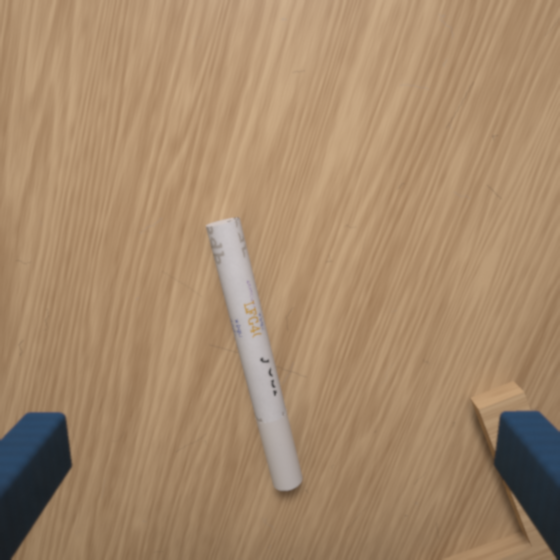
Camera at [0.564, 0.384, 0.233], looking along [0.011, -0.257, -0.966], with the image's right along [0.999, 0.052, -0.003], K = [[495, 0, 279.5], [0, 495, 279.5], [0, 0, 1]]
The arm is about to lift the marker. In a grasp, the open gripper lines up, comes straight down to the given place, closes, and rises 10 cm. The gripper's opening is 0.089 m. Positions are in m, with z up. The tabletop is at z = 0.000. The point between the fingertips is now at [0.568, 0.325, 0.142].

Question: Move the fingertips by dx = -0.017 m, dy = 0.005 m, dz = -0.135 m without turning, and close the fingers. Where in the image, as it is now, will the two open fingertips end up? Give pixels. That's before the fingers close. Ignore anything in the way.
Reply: [152, 266] and [341, 265]

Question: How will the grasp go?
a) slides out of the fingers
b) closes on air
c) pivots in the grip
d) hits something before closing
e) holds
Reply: e

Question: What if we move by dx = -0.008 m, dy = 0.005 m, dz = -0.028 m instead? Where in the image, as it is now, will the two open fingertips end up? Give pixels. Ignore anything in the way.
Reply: [82, 360] and [421, 359]

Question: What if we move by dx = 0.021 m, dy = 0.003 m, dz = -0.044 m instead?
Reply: [203, 350] and [506, 349]

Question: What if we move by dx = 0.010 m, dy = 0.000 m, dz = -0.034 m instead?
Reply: [157, 371] and [480, 370]

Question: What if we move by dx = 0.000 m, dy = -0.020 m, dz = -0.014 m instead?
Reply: [97, 479] and [459, 478]
